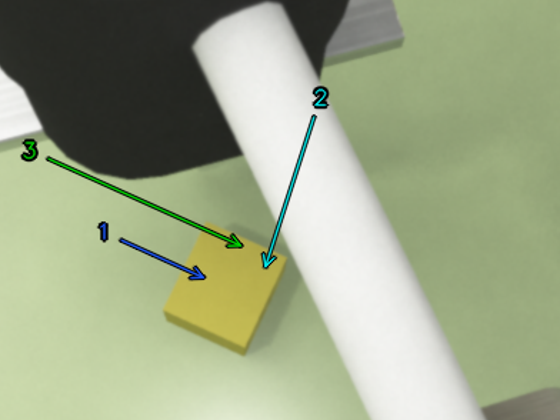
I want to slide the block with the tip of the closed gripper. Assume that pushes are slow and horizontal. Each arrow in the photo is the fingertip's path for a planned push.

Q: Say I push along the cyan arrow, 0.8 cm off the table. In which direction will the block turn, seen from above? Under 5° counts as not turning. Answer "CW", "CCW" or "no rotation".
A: CW
